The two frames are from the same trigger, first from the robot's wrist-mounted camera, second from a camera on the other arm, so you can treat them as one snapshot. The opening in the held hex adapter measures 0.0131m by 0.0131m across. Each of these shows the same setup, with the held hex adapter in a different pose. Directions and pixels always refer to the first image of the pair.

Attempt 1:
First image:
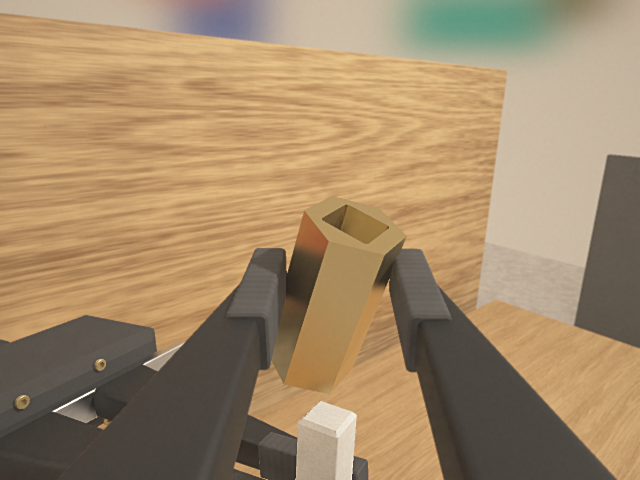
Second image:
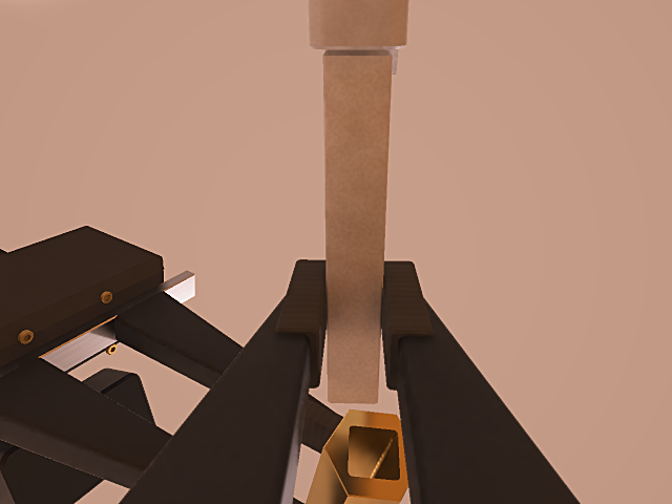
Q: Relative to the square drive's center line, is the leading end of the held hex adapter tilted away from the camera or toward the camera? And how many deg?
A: away, 17.7°
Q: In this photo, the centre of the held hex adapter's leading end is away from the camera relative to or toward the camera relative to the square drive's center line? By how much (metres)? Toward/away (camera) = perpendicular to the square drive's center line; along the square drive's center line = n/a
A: away, 0.009 m
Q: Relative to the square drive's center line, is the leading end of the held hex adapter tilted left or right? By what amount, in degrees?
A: left, 12.2°
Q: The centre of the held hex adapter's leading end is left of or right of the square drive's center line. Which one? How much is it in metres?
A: left, 0.006 m
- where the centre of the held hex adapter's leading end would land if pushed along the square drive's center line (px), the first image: (307, 395)
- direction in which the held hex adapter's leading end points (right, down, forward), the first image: [-0.25, 0.82, 0.52]
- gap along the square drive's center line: 0.012 m

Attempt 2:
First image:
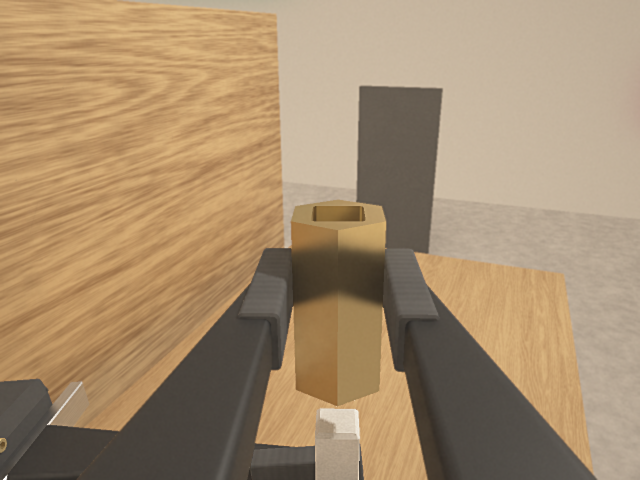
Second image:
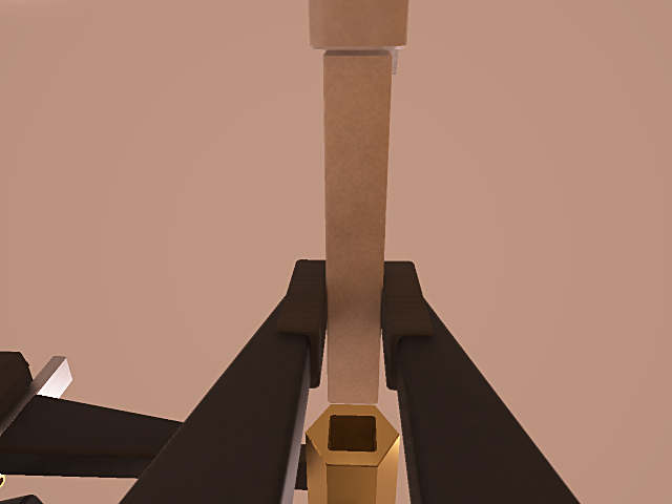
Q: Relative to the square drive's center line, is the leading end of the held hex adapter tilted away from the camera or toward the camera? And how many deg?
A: 0.0°
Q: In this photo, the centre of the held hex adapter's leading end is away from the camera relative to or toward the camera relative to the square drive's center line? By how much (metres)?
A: 0.000 m
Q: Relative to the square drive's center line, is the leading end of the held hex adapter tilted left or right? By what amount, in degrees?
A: 0.0°
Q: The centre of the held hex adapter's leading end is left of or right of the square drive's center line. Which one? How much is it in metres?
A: 0.000 m
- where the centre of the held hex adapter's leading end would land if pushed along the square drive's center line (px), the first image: (337, 420)
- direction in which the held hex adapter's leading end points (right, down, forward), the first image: [0.01, 0.94, 0.34]
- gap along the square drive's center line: 0.015 m
